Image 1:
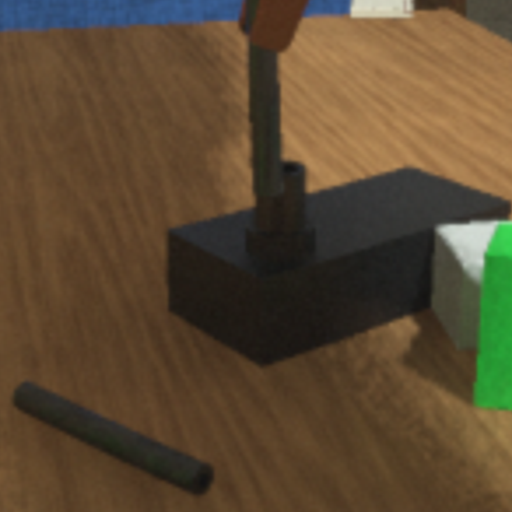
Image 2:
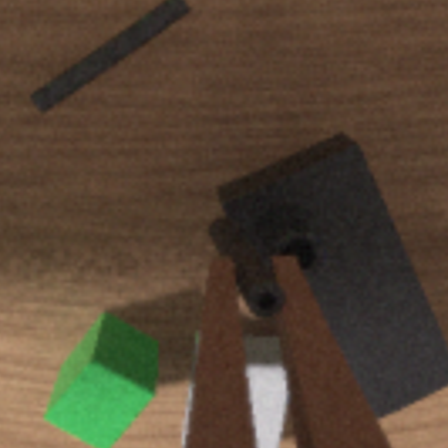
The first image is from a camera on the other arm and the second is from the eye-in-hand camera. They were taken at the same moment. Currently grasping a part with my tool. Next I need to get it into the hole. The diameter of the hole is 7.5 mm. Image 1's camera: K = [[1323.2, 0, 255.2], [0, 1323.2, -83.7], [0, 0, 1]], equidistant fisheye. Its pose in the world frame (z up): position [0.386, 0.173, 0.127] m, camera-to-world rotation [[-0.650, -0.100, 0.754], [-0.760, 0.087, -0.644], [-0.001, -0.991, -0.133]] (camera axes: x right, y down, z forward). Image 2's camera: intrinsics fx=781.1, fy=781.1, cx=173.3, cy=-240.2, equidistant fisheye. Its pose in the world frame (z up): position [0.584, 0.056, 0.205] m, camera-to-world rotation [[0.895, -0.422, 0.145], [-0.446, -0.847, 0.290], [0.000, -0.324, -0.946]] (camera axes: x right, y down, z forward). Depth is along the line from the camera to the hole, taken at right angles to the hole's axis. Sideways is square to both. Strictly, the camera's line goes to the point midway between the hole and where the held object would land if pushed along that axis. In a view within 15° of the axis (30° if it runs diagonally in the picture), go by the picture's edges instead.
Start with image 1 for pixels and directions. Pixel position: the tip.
(268, 192)
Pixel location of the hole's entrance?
(280, 167)
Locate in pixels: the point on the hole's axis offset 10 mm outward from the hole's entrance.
(281, 121)
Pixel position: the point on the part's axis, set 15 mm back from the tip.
(265, 118)
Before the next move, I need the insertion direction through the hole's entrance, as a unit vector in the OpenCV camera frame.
[0.00, 0.99, 0.13]
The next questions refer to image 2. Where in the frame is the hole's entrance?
(299, 256)
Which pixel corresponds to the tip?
(223, 230)
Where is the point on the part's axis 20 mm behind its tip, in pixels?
(238, 255)
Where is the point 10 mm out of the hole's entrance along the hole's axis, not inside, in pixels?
(307, 270)
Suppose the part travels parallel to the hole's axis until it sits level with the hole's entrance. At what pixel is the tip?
(223, 229)
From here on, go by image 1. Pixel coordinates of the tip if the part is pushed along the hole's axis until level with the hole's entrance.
(268, 194)
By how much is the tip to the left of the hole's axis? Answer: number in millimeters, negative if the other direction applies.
2.6
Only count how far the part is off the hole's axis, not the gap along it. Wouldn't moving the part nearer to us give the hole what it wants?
No
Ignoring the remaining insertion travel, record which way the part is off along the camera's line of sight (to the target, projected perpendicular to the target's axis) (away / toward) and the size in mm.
Toward, 17.4 mm
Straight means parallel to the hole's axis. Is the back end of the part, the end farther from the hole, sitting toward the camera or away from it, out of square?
Away from it
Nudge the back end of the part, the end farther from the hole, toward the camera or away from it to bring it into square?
Toward the camera
